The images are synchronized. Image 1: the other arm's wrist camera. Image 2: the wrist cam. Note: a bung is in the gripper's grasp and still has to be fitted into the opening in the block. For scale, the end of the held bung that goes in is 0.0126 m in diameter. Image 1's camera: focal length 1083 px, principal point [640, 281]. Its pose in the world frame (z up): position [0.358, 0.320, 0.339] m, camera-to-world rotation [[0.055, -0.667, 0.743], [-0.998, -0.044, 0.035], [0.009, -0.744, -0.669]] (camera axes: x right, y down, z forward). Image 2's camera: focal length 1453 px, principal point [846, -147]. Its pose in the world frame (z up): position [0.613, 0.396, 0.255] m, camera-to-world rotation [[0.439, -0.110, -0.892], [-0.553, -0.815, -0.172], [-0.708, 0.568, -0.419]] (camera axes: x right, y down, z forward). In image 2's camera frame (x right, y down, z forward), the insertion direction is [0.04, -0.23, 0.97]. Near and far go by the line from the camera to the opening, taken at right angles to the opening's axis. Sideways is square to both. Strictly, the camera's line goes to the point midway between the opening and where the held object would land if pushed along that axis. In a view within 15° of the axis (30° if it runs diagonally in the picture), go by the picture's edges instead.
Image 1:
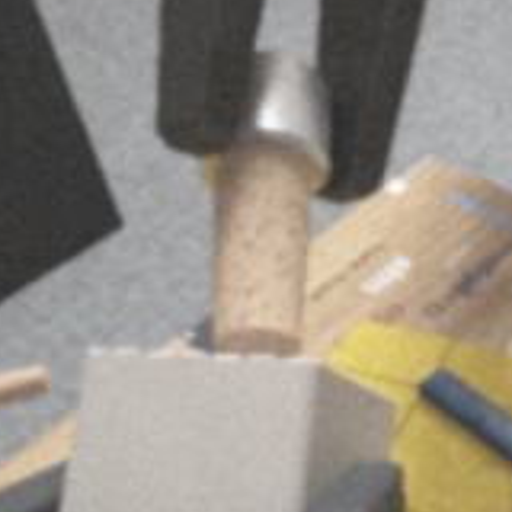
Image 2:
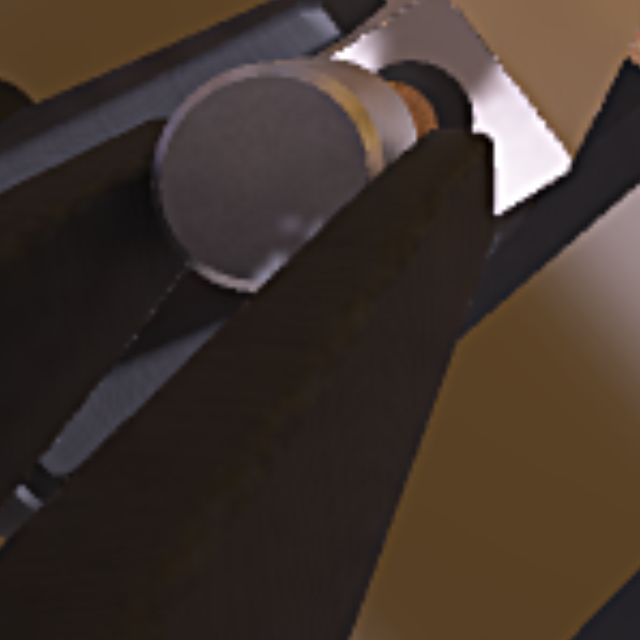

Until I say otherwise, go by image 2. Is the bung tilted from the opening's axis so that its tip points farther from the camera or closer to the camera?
Farther
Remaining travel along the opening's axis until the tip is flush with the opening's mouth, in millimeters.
4 mm
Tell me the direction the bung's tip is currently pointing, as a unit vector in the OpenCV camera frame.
[-0.09, 0.11, 0.99]
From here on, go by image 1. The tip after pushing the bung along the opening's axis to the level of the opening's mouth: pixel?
[253, 383]
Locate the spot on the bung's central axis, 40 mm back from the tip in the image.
[265, 104]
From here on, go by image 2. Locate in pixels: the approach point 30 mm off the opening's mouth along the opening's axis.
[304, 253]
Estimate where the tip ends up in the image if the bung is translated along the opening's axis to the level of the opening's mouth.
[401, 115]
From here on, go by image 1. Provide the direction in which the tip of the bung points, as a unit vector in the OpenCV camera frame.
[0.15, 0.85, -0.51]
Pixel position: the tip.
[257, 347]
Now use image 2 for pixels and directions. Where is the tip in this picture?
[386, 132]
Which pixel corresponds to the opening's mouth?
[415, 116]
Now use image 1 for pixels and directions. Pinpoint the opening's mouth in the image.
[264, 385]
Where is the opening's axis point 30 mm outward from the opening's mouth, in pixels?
[293, 158]
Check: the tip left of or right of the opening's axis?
Left
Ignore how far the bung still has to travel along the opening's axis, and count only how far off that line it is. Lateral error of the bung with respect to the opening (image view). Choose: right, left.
Left
